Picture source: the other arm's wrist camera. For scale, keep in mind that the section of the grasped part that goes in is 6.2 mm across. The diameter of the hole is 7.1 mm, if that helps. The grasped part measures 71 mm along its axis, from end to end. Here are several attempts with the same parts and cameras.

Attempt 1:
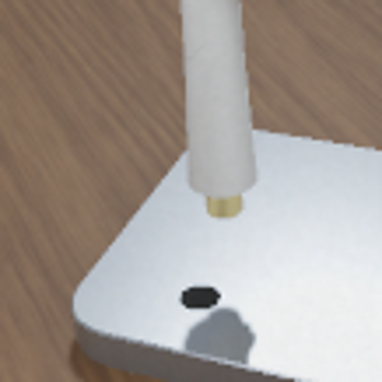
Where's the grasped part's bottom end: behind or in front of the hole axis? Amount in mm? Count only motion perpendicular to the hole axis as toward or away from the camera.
Behind, 5.7 mm
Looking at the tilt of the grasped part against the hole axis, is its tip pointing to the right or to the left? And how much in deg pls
0 deg
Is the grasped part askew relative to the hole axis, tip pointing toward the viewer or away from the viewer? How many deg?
0 deg
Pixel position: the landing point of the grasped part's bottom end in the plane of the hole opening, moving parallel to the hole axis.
(229, 275)

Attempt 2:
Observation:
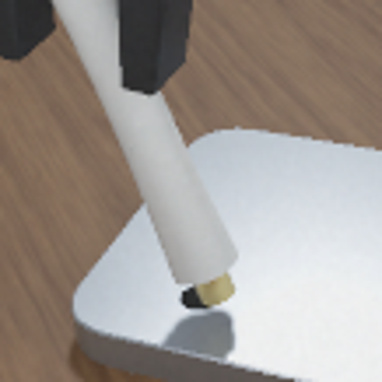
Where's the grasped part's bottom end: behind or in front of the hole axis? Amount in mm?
In front, 4.0 mm
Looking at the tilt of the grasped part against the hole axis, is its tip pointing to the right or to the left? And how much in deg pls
Right, 17 deg
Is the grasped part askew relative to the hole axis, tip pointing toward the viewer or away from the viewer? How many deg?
Toward, 9 deg
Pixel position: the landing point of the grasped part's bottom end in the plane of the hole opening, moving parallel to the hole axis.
(220, 310)

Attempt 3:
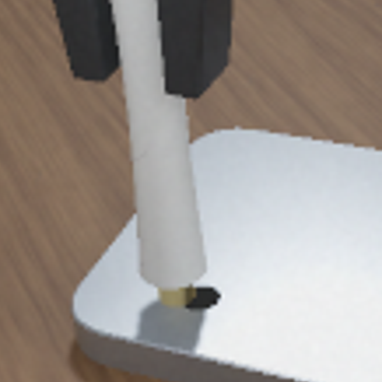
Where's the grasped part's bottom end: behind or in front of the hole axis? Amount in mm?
Behind, 0.7 mm
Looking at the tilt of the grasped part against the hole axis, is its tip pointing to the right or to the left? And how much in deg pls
0 deg
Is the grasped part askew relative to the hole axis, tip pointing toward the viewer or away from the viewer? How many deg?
0 deg
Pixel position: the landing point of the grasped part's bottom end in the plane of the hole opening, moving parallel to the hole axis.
(176, 297)

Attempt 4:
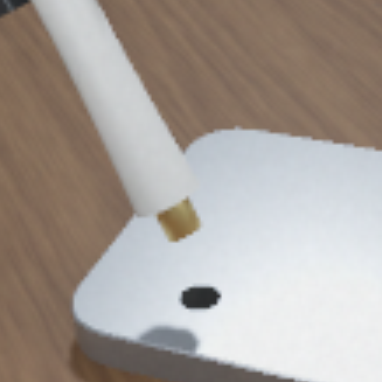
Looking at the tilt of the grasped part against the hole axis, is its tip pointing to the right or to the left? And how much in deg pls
Right, 22 deg
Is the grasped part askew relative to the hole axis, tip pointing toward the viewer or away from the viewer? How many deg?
Toward, 21 deg
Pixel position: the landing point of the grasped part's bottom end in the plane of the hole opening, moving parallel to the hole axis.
(191, 298)

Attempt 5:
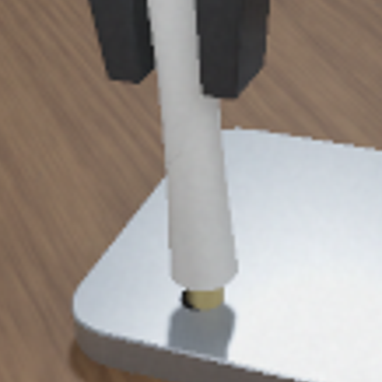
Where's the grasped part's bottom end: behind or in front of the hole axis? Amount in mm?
In front, 0.7 mm
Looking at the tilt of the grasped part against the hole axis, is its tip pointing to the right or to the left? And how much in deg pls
0 deg
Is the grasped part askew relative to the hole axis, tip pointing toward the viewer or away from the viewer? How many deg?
0 deg
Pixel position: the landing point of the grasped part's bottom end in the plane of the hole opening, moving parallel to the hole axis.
(206, 299)

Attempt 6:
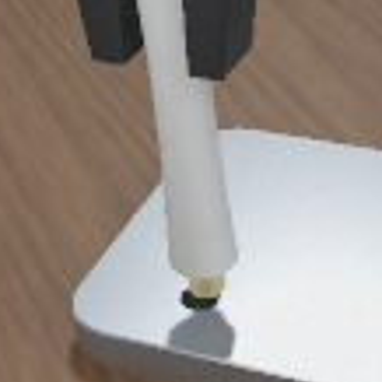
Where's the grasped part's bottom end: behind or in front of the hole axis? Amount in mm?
In front, 2.3 mm
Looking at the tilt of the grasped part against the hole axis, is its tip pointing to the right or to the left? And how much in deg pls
Right, 2 deg
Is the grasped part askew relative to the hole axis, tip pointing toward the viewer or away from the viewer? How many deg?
Toward, 1 deg
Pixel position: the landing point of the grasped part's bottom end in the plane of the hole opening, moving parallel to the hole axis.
(209, 305)
